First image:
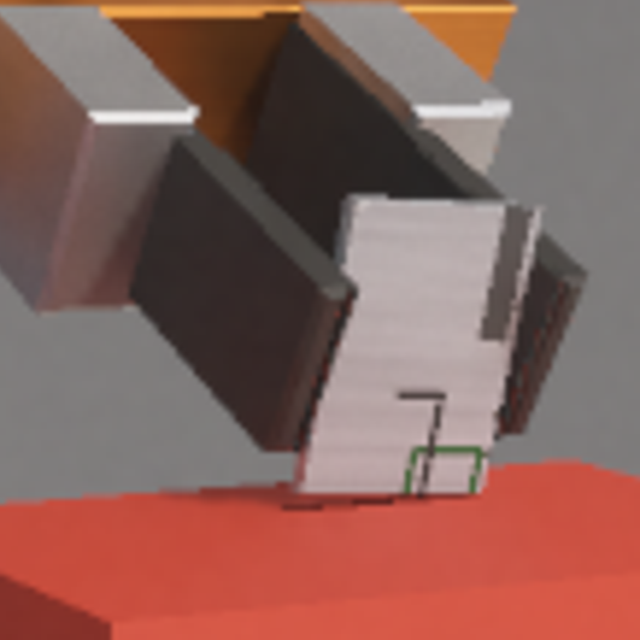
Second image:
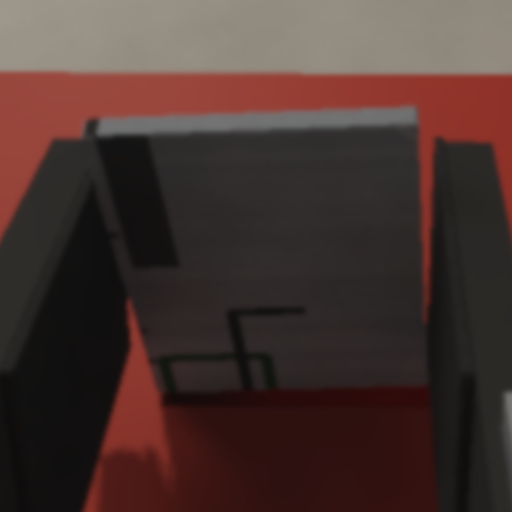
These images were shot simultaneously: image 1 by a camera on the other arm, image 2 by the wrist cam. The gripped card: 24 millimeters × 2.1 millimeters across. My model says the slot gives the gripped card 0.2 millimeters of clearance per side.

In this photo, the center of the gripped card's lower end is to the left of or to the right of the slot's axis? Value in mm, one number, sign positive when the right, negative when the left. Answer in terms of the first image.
1.0
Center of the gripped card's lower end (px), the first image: [386, 493]
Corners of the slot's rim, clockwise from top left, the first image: [276, 507], [460, 492], [474, 496], [289, 511]
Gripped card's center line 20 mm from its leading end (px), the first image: [422, 314]
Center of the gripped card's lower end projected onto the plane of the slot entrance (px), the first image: [385, 502]
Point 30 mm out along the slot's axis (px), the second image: [288, 184]
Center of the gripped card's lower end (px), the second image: [292, 379]
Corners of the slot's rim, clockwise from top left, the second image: [165, 378], [437, 379], [438, 405], [162, 404]
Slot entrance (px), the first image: [376, 501]
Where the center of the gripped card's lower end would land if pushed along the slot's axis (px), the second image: [293, 385]
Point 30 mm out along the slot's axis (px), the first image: [401, 226]
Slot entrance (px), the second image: [301, 391]
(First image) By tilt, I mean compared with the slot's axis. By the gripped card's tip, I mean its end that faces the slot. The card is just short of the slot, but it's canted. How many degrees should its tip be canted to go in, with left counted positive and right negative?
-6°
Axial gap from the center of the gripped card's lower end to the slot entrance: 1.0 mm
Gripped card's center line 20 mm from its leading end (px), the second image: [268, 232]
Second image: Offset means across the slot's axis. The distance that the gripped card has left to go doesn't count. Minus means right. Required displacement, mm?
-0.7 mm
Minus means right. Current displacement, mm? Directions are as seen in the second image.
0.7 mm
